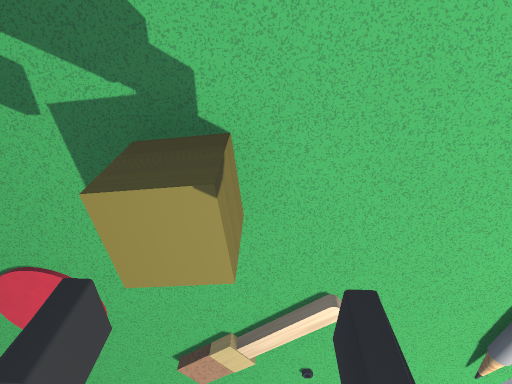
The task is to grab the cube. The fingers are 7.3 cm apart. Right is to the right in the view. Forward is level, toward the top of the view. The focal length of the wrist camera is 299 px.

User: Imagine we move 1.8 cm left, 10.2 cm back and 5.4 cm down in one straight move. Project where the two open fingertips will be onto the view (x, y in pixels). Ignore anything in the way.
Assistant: (158, 336) and (270, 341)

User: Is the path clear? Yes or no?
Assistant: Yes

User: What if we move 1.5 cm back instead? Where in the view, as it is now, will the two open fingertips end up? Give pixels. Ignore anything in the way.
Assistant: (115, 334) and (331, 344)

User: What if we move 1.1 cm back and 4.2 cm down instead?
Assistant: (154, 242) and (316, 248)

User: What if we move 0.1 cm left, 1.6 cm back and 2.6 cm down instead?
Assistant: (140, 277) and (316, 284)

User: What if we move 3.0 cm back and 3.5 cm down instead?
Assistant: (156, 282) and (313, 288)

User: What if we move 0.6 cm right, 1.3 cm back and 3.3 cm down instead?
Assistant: (163, 259) and (333, 266)

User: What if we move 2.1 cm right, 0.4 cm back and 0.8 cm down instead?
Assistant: (177, 295) and (393, 304)

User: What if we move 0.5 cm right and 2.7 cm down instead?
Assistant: (148, 247) and (336, 254)

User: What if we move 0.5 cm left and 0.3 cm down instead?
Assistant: (93, 295) and (319, 305)
